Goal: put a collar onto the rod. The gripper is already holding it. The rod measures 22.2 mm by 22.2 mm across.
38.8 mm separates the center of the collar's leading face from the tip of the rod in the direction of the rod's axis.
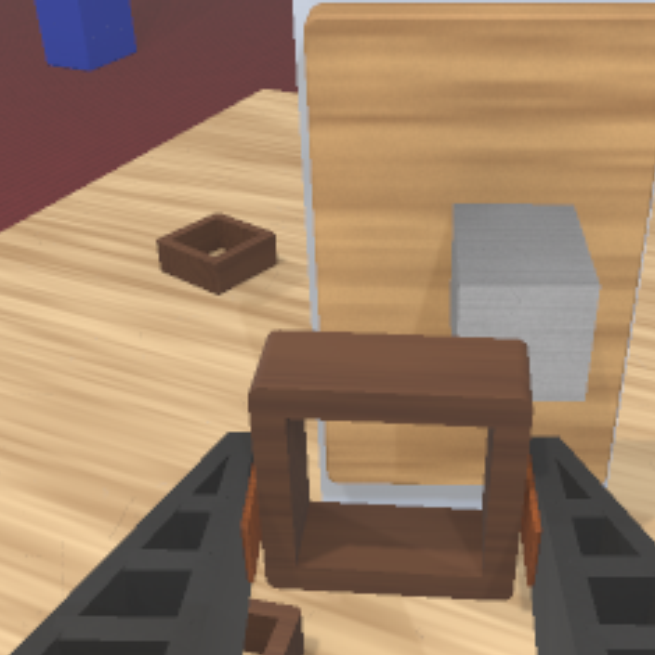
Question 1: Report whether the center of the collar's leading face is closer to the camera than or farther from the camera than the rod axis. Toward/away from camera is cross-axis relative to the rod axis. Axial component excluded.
closer

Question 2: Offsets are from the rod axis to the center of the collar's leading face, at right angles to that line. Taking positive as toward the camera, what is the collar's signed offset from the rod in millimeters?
+12 mm

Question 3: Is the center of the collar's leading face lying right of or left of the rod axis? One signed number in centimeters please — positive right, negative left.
-1.9

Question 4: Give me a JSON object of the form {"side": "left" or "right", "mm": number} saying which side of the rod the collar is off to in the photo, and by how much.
{"side": "left", "mm": 19}

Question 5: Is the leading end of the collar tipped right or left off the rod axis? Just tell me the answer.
right

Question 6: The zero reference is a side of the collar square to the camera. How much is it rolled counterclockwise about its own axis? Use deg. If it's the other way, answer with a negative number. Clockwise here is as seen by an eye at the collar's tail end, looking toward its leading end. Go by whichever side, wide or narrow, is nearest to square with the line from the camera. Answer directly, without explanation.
4.5

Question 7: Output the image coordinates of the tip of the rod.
(524, 345)

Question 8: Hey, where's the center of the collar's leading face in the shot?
(395, 437)

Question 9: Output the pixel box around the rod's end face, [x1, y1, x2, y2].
[454, 285, 600, 401]

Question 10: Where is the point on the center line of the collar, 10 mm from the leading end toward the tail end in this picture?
(390, 488)

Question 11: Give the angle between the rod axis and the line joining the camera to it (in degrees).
32.2 deg

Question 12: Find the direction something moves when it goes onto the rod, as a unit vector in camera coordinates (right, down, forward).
[0.03, -0.57, 0.82]

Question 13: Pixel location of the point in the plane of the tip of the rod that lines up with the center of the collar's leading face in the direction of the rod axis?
(400, 290)

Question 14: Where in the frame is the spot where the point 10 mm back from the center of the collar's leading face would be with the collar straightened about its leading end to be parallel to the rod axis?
(394, 488)
